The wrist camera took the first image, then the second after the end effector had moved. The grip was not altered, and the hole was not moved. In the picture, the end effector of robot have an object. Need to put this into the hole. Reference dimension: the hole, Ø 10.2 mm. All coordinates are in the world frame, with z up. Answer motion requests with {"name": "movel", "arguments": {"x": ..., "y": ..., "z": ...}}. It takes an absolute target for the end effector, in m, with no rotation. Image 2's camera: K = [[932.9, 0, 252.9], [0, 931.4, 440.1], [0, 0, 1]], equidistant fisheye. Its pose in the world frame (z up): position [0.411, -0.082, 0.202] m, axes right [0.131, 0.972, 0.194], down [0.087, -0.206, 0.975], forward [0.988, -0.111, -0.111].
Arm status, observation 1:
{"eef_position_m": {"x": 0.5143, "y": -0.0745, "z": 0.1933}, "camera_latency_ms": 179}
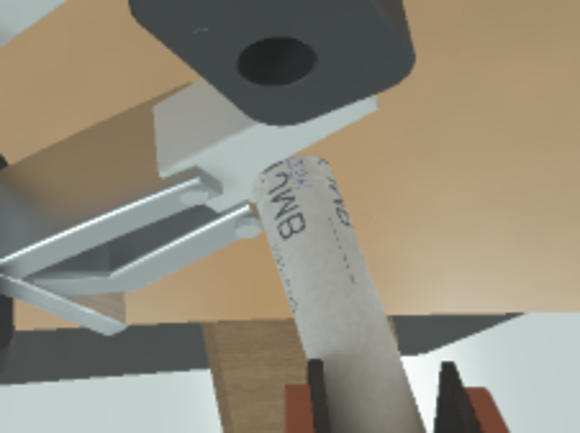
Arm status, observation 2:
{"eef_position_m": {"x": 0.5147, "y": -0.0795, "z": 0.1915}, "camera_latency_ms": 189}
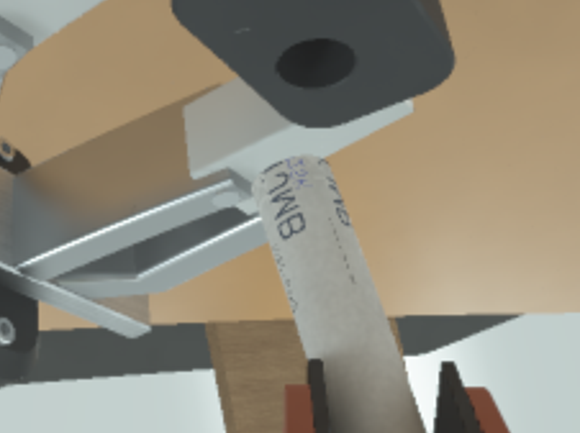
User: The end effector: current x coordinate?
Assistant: 0.5147
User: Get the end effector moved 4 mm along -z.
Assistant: {"name": "movel", "arguments": {"x": 0.5147, "y": -0.0795, "z": 0.1875}}
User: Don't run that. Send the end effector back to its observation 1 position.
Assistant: {"name": "movel", "arguments": {"x": 0.5143, "y": -0.0745, "z": 0.1933}}
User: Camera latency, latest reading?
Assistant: 189 ms
